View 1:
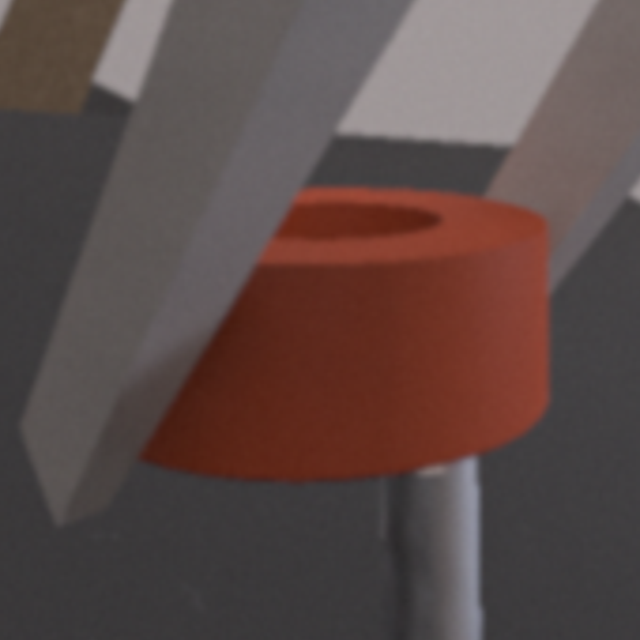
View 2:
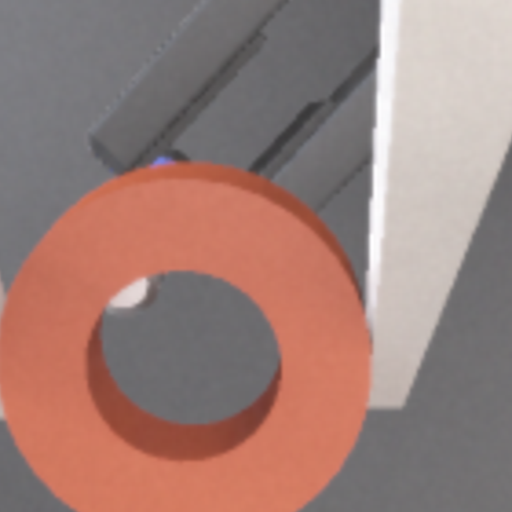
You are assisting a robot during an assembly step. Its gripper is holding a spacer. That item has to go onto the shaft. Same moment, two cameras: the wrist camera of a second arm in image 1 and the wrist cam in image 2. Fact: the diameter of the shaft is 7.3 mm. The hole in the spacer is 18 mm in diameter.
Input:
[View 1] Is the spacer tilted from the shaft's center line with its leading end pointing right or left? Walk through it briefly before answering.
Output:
Leading end at (323, 396)
10 mm back along its center line: (328, 259)
If it were straight, that would be at (324, 259)
The difference has a component of 3.8 px right
At about 12.84 px/mm, that's 3.8 / 12.84 = 0.3 mm
Its tail end leans asin(0.3 / 10) = 2° that way, so its leading end points left
Answer: left

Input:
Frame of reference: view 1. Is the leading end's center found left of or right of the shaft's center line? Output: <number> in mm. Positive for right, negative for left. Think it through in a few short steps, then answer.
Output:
Leading end at (323, 396), shaft at (429, 439)
Gap along the axis ≈ 3.9 mm
Pushed straight on, it lands at (322, 451)
Its miss has a component of 107.0 px left
Scale that way ≈ 13.02 px/mm
Offset = 107.0 / 13.02 = 8.2 mm
Answer: -8.2

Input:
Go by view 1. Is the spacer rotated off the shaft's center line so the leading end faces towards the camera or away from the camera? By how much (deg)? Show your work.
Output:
Leading end at (323, 396)
10 mm back along its center line: (328, 259)
If it were straight, that would be at (324, 259)
The difference has a component of 0.3 px towards the camera
At about 2.42 px/mm, that's 0.3 / 2.42 = 0.1 mm
Its tail end leans asin(0.1 / 10) = 1° that way, so its leading end points away from the camera
Answer: away, 1 deg

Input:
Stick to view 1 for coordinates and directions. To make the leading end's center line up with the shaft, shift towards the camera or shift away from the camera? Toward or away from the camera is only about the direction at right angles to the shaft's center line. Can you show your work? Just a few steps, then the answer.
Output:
View 1: leading end at (323, 396), shaft at (429, 439)
View 2: leading end at (192, 336), shaft at (122, 284)
Let g be the gap along the axis, d the offset away from view 1's camera, and s the offset to the right in view 1
s ≈ -8.2 mm
In view 1 it looks 3.2 mm out along the axis: 0.95 g + 0.3 d + 0.01 s = 3.2
In view 2 it looks 2.3 mm out along the axis: 0.23 g + 0.92 d - 0.32 s = 2.3
Solving: g = 3.9 mm, d = -1.3 mm
Answer: away
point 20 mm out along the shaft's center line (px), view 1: (427, 172)
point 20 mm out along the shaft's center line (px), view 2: (103, 333)
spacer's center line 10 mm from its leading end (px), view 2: (185, 359)
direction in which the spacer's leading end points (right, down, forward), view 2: [0.03, -0.25, 0.97]
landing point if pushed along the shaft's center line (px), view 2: (193, 327)
